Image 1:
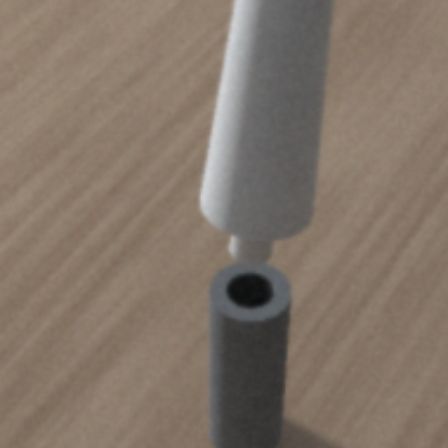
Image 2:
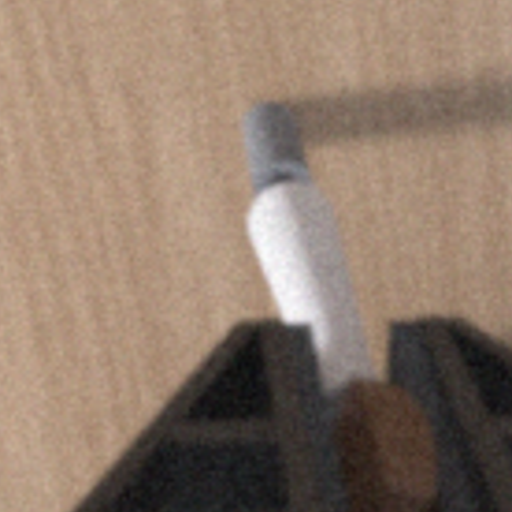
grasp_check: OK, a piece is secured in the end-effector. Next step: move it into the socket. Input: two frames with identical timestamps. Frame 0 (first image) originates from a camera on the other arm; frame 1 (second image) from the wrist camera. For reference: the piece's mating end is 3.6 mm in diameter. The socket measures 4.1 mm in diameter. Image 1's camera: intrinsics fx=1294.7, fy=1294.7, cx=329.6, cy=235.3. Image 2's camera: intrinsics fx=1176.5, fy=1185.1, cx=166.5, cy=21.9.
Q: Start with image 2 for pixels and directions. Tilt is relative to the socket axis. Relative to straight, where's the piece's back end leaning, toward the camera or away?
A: It's leaning toward the camera.
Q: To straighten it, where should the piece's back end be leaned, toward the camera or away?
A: It should be leaned away from the camera.
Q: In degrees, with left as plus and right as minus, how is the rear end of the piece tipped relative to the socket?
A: -2°
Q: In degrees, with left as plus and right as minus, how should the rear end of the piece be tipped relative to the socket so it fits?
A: +2°
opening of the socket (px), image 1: [250, 290]
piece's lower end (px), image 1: [250, 252]
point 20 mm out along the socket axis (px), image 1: [257, 111]
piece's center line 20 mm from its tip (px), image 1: [278, 49]
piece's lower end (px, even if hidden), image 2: [287, 207]
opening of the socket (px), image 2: [284, 189]
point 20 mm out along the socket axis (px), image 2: [304, 273]
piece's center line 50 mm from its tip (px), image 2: [361, 433]
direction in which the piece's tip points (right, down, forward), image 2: [-0.01, -0.18, 0.98]
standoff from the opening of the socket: 5 mm
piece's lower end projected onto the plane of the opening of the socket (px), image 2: [283, 189]
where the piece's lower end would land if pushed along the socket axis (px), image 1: [249, 289]
